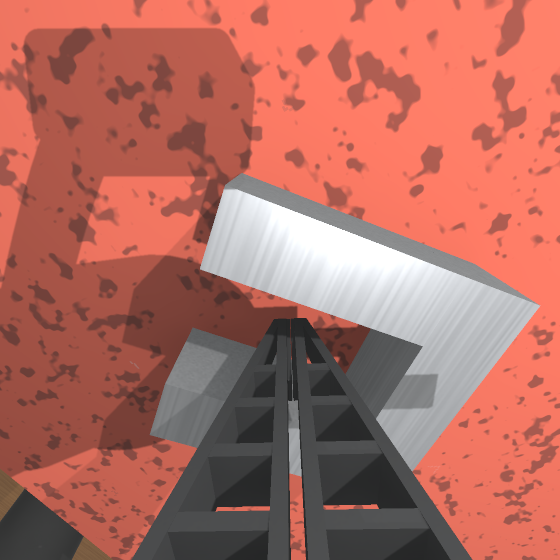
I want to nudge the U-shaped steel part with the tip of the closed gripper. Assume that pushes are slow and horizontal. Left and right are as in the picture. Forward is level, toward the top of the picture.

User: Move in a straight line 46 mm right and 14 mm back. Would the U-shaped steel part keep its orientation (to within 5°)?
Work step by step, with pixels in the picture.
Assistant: The push goes from (290, 327) to (413, 359).
In the picture, it goes mostly right.
The center of mass is at (335, 350). Projected to the push's height, it's at (333, 341).
The push's line passes through the center of mass.
Pushing right, through the center of mass, slides it with almost no turn.
Answer: Yes

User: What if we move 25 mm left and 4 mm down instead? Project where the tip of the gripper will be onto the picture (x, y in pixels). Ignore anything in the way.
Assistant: (221, 321)
